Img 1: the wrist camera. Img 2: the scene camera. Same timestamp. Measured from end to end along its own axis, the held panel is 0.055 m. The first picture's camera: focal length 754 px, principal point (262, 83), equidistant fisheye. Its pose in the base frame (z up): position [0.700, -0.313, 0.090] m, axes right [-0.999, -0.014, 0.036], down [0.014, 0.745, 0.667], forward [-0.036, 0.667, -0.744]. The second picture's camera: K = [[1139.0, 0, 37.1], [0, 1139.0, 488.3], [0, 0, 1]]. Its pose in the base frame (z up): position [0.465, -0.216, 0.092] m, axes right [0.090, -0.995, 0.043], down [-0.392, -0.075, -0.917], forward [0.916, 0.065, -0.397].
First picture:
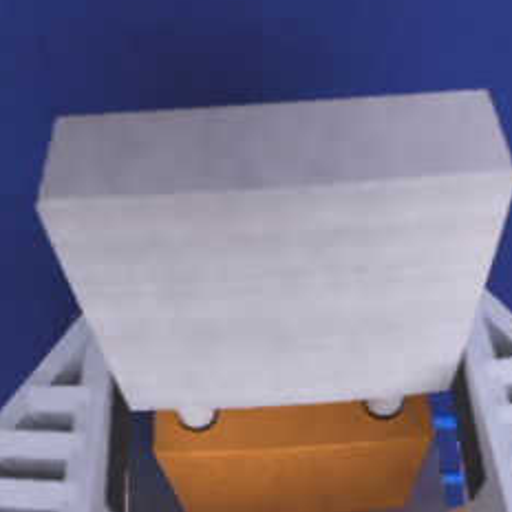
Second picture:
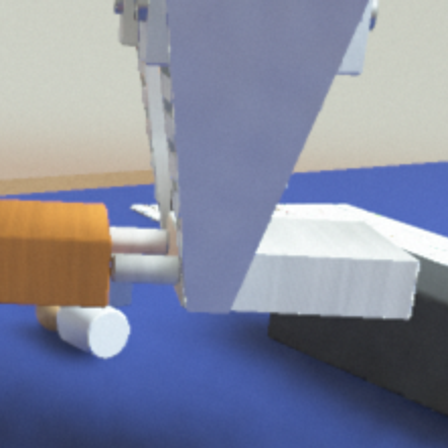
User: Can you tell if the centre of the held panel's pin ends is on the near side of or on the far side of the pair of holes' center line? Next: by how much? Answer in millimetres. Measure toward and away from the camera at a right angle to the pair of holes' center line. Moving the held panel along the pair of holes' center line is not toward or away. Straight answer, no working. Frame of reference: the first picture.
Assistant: 0.0 mm
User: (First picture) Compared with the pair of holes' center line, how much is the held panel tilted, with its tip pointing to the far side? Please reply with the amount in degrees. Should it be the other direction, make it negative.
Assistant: 0
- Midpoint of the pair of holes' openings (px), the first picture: (290, 409)
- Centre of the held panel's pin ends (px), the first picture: (290, 407)
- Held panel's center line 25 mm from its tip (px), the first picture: (285, 323)
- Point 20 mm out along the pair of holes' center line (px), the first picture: (286, 345)
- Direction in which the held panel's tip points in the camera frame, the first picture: [0.05, 0.74, 0.67]
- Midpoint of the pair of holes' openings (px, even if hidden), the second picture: (106, 253)
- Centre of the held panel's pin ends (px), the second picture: (108, 253)
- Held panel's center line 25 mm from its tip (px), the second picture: (234, 259)
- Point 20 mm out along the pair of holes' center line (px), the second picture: (206, 257)
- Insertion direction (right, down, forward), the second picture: [-1.00, -0.05, 0.00]
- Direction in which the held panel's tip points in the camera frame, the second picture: [-1.00, -0.05, 0.00]
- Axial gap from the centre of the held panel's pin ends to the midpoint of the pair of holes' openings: 0.5 mm
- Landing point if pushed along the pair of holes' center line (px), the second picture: (106, 253)
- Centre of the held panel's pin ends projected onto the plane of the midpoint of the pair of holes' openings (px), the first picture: (290, 409)
